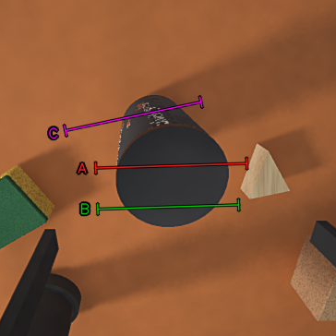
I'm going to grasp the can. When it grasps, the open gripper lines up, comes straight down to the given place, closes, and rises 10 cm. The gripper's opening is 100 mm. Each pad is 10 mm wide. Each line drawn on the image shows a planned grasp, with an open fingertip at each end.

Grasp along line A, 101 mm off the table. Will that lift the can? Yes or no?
Yes
